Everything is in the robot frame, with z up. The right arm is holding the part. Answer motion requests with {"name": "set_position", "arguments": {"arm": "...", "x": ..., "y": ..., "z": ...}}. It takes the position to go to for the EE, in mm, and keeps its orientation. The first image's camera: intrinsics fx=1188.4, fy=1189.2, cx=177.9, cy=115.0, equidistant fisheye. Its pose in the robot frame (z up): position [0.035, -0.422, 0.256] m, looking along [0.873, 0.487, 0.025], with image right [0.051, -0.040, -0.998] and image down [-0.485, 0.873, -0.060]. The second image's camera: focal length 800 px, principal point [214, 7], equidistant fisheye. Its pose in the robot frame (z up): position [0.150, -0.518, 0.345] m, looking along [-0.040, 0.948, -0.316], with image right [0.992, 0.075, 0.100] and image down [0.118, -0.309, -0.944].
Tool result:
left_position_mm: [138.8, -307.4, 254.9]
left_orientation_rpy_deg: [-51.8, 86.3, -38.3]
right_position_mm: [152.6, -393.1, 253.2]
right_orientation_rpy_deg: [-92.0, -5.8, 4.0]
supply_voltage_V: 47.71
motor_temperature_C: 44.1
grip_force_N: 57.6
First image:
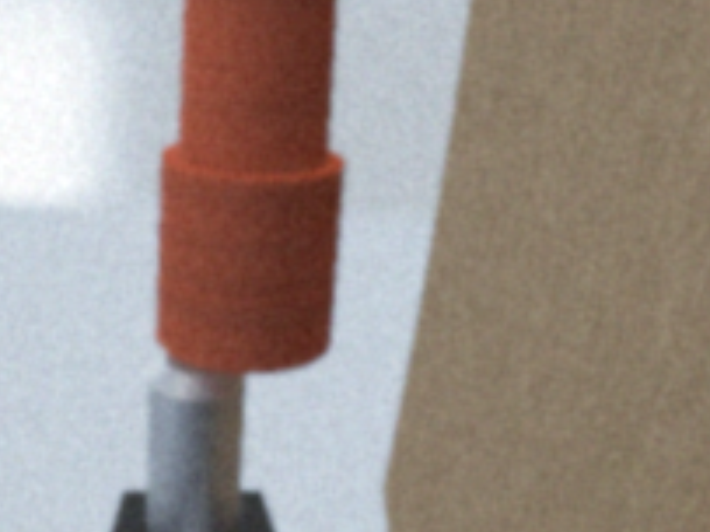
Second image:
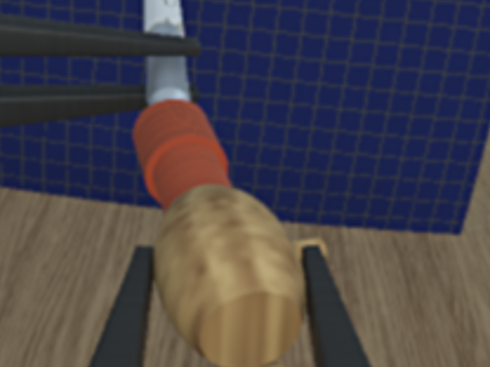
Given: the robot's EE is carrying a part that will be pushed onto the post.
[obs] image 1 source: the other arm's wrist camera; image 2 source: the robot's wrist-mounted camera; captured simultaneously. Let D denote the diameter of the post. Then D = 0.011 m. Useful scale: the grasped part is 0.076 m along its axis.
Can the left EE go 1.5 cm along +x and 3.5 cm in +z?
{"name": "set_position", "arguments": {"arm": "left", "x": 153.8, "y": -307.4, "z": 289.9}}
